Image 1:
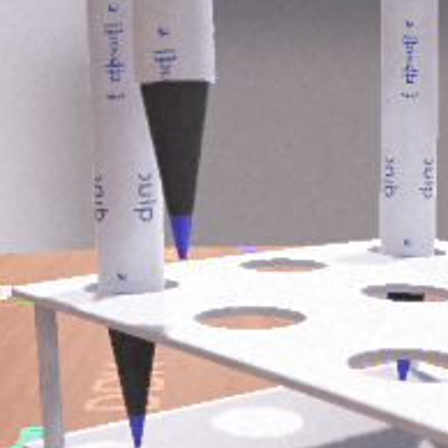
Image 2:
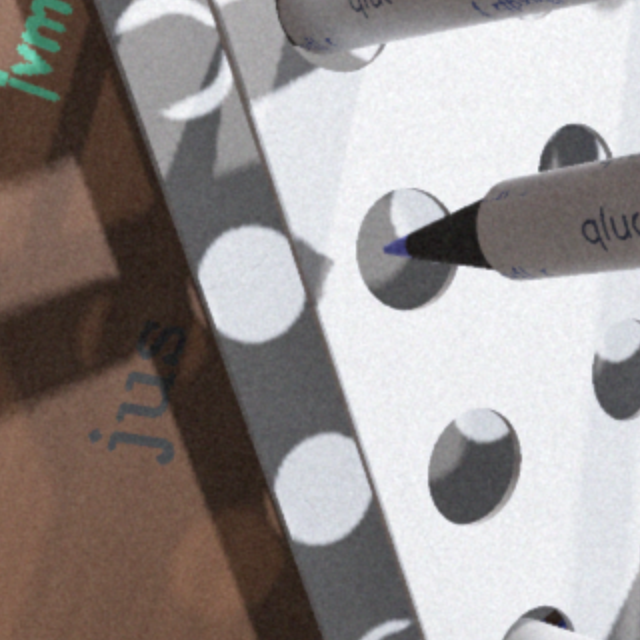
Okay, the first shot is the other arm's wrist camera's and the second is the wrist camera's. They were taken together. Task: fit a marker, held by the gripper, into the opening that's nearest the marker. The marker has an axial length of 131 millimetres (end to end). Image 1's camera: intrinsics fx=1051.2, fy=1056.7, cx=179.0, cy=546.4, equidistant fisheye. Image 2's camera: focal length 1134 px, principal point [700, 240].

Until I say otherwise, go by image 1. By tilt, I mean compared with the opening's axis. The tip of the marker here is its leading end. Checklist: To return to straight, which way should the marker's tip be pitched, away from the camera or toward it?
The tip should be pitched 5° away from the camera.
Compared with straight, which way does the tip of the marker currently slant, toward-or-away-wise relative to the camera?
Toward the camera
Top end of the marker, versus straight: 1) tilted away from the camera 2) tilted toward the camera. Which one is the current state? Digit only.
1
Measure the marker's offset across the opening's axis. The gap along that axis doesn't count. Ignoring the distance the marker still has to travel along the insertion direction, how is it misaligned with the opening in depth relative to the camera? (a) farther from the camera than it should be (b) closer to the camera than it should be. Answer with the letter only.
b
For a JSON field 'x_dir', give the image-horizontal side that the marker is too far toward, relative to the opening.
left
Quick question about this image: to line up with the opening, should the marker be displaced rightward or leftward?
It should be displaced rightward.
